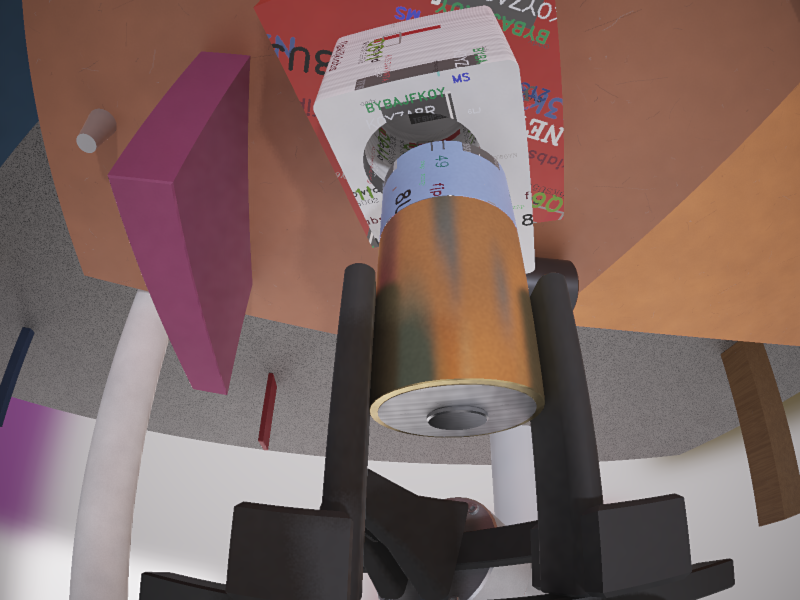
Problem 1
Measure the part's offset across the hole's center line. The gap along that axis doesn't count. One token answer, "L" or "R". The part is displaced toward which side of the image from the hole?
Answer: R
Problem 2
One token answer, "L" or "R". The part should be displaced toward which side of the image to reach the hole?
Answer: L
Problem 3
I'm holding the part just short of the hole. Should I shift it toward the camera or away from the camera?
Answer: I should shift it away from the camera.
